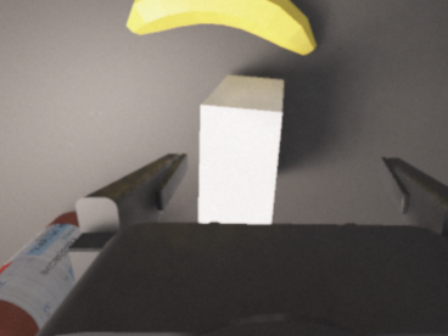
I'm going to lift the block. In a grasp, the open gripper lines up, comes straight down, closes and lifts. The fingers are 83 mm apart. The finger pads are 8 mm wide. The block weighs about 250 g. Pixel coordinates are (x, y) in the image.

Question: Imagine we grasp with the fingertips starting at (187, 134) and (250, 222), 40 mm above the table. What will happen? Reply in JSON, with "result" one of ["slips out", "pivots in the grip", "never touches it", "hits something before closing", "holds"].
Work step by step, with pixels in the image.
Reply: Way in: clear.
The fingers overlap it by 30 mm from their tips.
They meet a corner or a slope.
That's too steep for friction to hold.
Answer: {"result": "slips out"}
